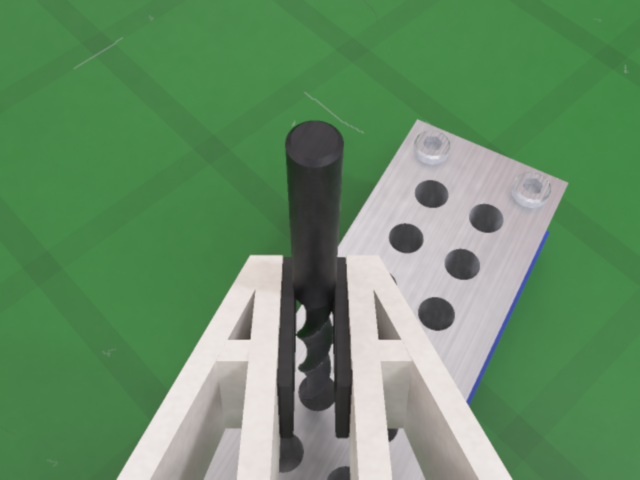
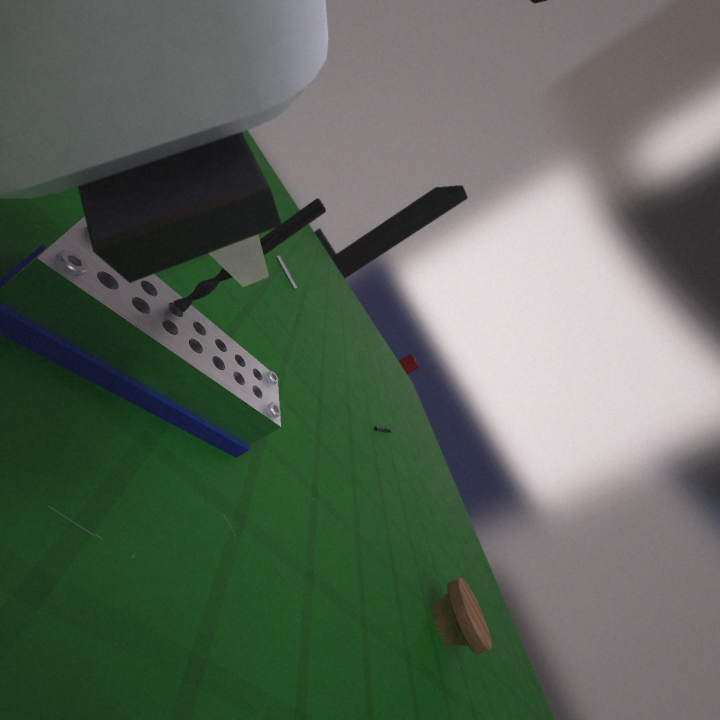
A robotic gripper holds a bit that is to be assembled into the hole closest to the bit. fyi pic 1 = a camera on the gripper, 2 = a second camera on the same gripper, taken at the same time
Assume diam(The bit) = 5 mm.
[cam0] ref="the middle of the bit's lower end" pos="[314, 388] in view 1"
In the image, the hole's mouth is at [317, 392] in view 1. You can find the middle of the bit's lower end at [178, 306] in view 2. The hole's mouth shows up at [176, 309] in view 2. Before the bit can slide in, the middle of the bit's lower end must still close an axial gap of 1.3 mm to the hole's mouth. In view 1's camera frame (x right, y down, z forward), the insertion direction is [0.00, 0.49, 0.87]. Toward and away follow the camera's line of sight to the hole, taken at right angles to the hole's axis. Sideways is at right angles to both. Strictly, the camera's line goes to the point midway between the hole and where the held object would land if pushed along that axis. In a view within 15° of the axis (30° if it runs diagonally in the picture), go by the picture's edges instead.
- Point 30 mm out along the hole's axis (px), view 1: [318, 314]
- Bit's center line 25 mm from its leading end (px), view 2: [231, 268]
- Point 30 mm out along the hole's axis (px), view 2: [240, 263]
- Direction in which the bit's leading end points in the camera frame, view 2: [-0.84, 0.50, 0.18]
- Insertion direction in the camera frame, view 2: [-0.84, 0.50, 0.18]
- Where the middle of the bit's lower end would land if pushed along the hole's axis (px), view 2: [176, 308]
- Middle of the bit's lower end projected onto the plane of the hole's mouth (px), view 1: [314, 391]
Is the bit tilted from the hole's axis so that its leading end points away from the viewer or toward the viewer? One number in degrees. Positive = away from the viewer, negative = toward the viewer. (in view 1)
0.0
